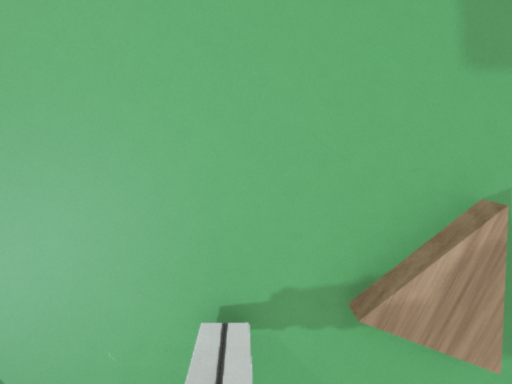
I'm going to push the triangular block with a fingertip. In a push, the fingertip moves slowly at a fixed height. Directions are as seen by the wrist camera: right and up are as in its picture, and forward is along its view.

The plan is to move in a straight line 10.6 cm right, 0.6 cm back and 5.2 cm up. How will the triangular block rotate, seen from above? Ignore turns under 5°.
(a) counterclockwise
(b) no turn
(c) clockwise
c
